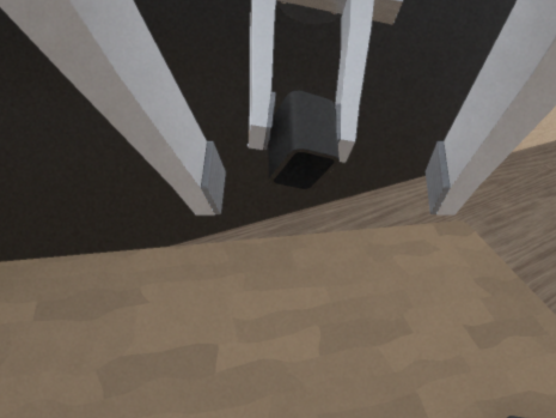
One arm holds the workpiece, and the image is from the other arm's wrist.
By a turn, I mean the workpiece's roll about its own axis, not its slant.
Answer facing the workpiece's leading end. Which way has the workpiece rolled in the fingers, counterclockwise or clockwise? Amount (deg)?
clockwise, 16 deg
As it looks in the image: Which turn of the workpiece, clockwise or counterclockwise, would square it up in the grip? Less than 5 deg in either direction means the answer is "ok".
counterclockwise
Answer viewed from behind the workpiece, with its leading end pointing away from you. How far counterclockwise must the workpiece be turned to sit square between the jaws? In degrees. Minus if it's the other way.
-16
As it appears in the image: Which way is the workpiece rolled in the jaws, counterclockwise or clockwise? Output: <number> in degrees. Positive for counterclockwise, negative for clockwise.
-16
